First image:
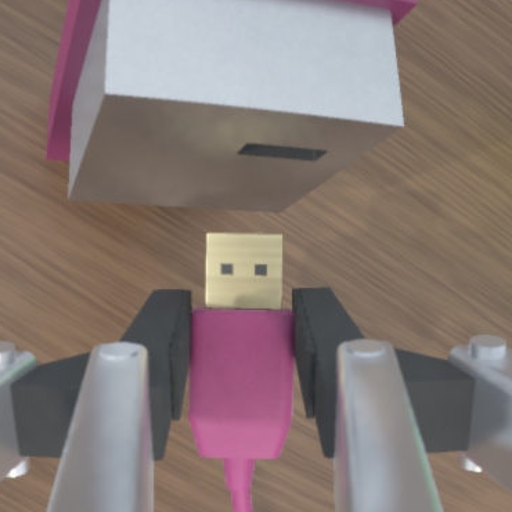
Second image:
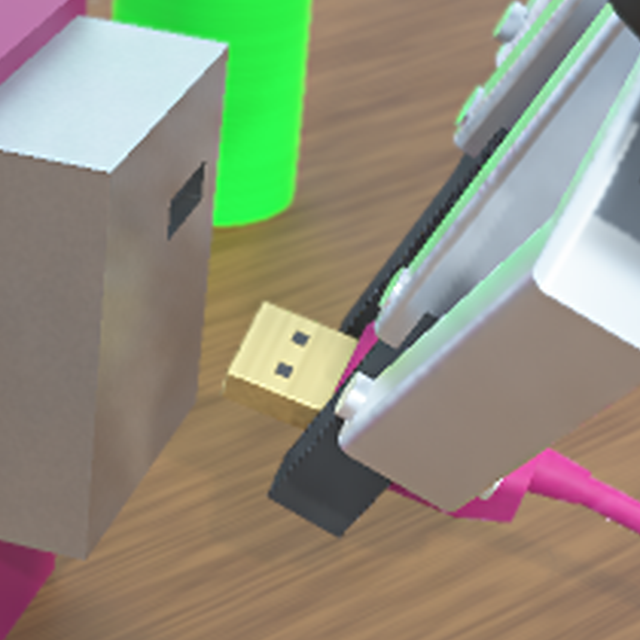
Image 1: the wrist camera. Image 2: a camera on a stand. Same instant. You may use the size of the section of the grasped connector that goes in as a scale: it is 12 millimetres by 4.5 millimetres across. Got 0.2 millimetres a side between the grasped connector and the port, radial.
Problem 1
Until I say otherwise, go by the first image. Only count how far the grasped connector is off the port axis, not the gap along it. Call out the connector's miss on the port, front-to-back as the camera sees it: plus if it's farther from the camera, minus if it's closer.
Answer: +15.0 mm

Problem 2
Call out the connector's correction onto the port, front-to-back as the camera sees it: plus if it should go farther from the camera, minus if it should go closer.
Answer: -15.0 mm

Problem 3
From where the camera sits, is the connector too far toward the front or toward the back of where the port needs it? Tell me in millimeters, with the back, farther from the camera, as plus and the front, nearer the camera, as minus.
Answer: +15.0 mm

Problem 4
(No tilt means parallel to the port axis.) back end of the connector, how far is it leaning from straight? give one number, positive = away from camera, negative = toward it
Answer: +11°

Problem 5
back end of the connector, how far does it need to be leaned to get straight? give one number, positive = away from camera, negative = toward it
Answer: -11°

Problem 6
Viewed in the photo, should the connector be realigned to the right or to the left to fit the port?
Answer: Right

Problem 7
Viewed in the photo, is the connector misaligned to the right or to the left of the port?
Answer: Left

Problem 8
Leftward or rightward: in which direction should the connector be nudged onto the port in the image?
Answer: Rightward

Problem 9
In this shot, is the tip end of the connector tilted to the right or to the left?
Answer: It's tilted to the right.

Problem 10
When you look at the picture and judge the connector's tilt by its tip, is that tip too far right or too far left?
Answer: The tip is too far right.
